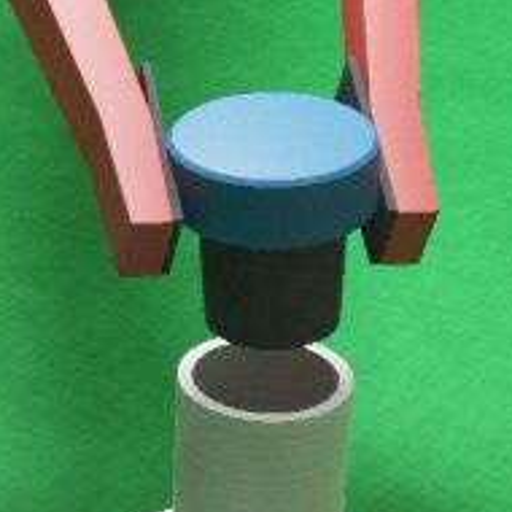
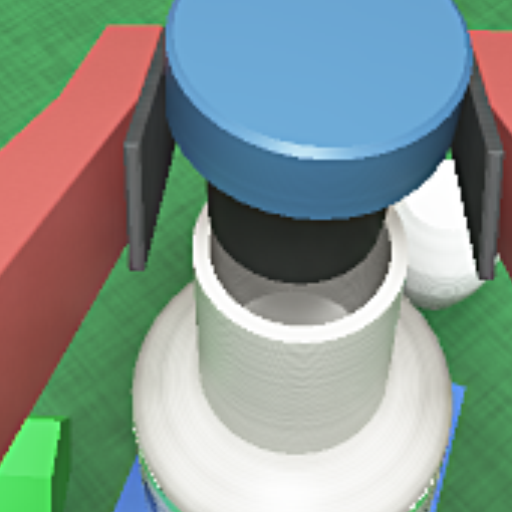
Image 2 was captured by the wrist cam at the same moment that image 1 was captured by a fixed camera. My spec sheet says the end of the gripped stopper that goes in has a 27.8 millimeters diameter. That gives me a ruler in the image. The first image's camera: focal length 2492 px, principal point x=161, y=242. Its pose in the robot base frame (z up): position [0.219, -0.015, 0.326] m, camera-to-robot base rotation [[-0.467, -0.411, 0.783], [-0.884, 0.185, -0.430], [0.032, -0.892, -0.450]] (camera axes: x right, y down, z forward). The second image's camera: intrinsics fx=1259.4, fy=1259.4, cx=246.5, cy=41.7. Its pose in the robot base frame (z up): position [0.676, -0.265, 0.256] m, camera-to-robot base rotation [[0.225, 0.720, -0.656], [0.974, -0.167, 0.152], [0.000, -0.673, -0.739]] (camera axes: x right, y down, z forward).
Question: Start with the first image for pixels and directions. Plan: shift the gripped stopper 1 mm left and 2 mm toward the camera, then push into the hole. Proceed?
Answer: Not yet. Swing the gripped stopper's top 3 degrees right, pivoting on its bottom. Then make that move, and guide it straight in.
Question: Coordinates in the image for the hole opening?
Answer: x=265, y=376
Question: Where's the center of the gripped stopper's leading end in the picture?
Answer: x=272, y=316
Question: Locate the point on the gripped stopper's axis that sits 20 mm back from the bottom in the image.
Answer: x=272, y=222
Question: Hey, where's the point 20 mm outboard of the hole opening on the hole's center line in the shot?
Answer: x=270, y=283
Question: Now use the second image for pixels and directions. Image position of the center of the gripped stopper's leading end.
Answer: x=295, y=208
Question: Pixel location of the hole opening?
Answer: x=300, y=245
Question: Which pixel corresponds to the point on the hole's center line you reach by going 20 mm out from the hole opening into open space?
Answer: x=304, y=168
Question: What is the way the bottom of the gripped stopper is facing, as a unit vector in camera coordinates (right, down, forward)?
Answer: [-0.05, 0.68, 0.73]
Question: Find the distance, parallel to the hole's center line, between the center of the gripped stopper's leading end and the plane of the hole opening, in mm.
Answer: 12 mm
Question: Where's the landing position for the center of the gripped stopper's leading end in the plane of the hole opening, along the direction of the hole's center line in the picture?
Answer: x=292, y=253
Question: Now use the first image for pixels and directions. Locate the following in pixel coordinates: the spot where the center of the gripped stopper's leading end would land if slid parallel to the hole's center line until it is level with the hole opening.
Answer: x=269, y=371
